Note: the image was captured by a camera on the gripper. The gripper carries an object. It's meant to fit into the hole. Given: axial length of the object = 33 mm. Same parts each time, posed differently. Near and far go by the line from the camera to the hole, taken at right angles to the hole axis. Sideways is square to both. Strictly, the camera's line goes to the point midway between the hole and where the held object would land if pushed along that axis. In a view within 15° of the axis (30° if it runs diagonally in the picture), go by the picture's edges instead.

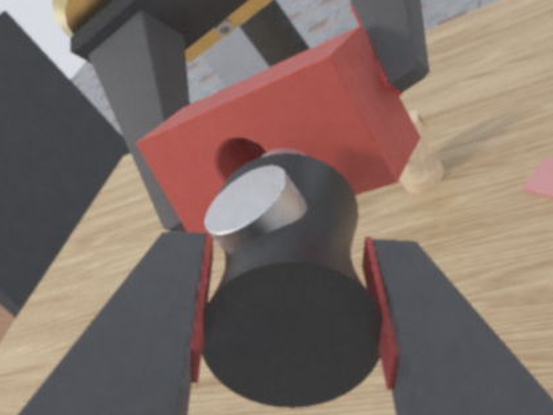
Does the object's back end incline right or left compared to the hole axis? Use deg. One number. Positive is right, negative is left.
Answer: 19.5
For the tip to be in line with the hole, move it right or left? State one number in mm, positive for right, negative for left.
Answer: -5.4

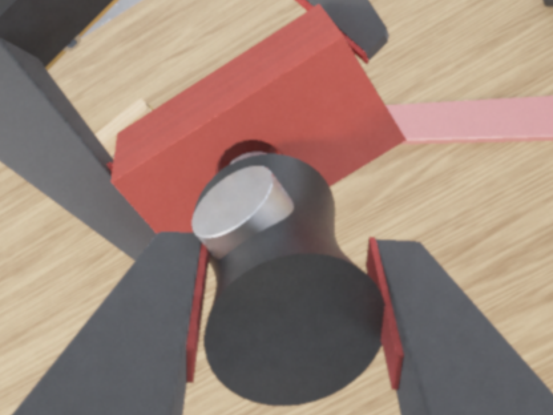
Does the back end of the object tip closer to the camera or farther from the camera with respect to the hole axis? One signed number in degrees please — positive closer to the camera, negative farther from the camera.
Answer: 2.8
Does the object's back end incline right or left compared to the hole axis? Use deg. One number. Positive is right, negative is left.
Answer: 0.8
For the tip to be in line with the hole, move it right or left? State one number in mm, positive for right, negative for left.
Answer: -0.1

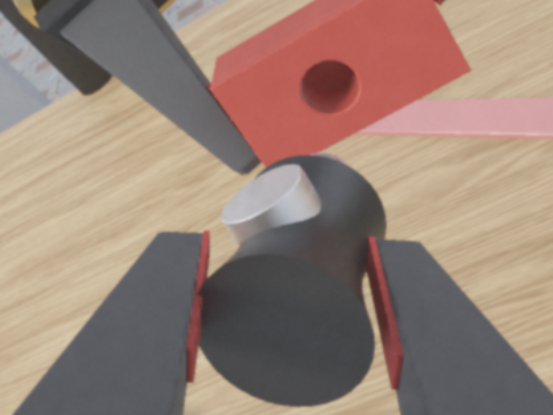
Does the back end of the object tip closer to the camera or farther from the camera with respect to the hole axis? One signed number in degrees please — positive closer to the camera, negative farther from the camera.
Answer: 4.1
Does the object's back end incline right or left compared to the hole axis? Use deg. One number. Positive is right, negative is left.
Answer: -11.8
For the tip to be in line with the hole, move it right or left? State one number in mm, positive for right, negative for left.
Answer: 3.6

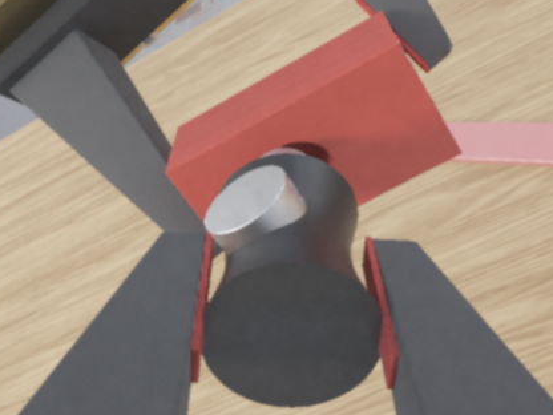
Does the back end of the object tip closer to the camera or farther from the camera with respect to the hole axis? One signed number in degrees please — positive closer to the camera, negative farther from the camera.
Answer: 0.0
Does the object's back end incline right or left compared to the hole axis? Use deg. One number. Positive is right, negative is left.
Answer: 0.0
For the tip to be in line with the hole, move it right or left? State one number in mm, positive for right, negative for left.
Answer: 2.6

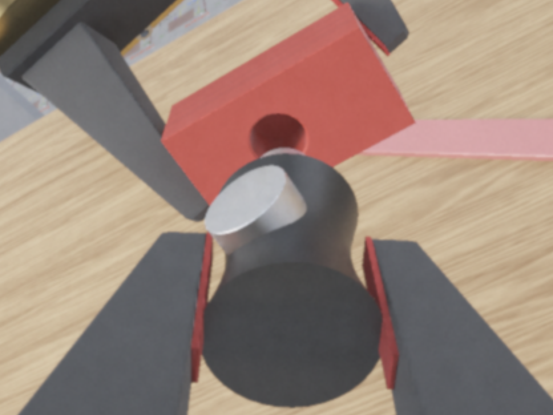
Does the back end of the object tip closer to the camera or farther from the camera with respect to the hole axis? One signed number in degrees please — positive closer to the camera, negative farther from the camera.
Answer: -0.6
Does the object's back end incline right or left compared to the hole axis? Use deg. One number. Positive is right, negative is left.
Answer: -0.7
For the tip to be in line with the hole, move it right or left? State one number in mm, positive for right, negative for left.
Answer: -0.6

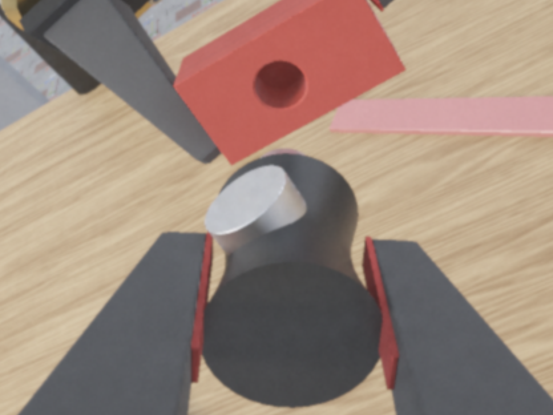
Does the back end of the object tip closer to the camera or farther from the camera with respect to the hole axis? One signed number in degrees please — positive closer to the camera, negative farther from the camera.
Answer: 0.0
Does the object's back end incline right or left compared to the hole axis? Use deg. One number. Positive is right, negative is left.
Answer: 0.0
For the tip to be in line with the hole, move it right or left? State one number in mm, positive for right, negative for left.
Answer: 0.0

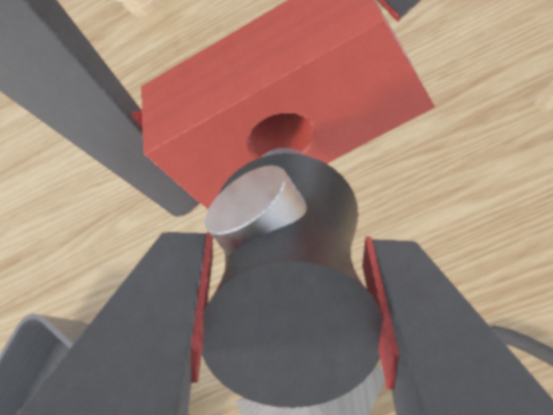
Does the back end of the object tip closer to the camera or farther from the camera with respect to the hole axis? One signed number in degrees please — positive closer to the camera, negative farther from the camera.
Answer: 19.6
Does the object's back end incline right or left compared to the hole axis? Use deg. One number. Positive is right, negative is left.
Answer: -6.0
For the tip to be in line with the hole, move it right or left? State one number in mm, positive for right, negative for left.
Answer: 1.1

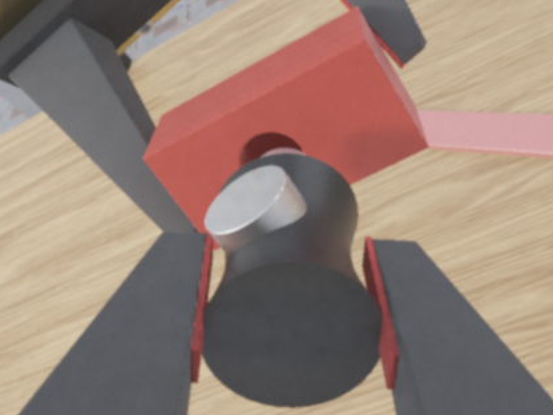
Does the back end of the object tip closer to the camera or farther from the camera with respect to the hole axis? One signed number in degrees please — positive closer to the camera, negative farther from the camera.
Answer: 1.6
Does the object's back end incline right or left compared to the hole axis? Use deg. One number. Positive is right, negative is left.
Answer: 2.9
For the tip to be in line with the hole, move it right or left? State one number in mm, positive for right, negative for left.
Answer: -2.0
